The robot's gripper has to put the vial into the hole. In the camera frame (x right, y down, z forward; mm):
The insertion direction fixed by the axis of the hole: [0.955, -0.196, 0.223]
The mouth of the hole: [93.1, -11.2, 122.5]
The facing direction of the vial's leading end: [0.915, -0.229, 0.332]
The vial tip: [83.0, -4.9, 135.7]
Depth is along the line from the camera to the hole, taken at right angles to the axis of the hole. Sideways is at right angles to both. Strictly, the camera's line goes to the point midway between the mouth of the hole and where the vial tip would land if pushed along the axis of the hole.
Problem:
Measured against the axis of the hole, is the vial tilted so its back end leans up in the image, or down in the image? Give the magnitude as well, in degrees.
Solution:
down, 2.9°
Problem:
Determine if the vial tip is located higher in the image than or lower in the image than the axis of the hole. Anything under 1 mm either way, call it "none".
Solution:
lower
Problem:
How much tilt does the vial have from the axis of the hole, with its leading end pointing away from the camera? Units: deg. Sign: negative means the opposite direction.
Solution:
6.3
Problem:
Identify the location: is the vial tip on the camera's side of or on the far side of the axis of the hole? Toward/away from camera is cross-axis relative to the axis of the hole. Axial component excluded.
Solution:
far side
